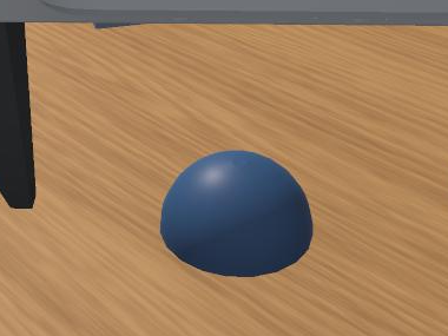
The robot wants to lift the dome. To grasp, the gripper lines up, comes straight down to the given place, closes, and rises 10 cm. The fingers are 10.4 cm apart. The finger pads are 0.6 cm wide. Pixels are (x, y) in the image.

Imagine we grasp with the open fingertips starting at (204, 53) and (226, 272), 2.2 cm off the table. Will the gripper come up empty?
Yes
